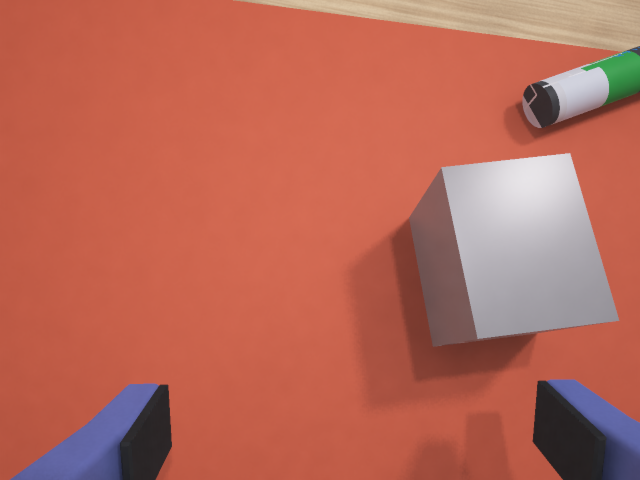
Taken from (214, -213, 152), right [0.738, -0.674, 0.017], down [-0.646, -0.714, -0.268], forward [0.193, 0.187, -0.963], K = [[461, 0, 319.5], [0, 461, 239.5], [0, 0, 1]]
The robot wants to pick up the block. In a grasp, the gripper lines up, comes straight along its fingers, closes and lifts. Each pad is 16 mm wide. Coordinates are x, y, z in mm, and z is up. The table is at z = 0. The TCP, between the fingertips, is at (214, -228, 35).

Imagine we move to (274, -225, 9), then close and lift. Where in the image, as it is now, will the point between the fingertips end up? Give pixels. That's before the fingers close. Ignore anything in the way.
(477, 264)

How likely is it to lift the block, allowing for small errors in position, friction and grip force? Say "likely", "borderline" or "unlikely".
likely
